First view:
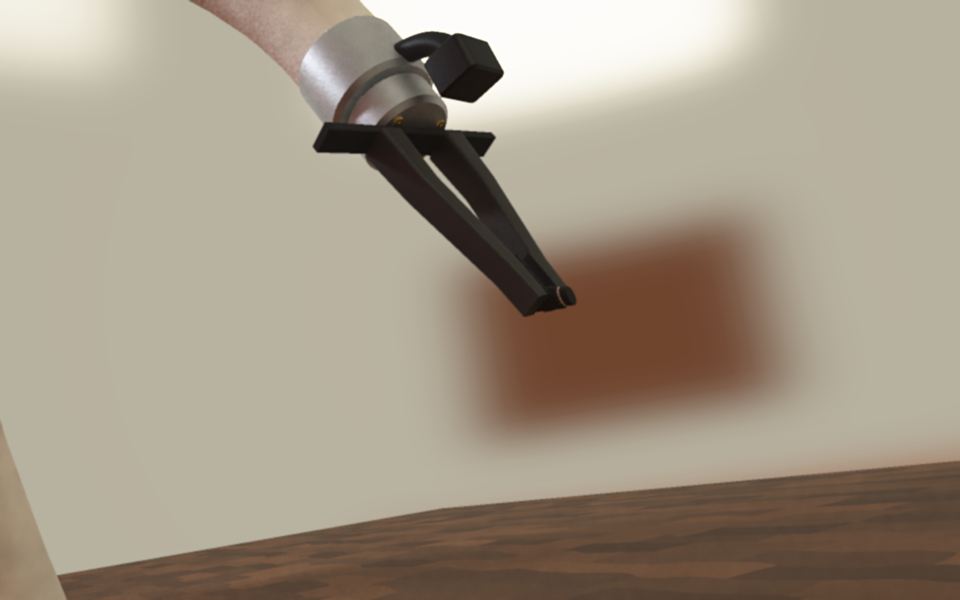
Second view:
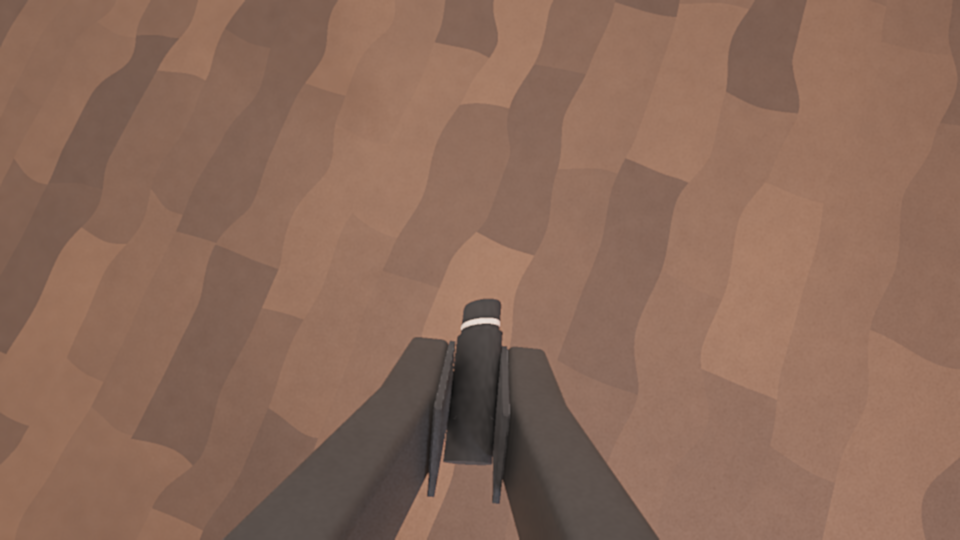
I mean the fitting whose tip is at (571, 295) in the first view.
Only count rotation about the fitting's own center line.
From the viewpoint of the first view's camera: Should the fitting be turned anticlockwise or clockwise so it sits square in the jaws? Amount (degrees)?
31.7° clockwise

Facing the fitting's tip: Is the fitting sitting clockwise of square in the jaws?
no

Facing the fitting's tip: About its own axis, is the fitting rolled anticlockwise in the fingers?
yes

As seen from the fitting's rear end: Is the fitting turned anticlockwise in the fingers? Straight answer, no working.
no

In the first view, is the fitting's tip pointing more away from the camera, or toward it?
toward
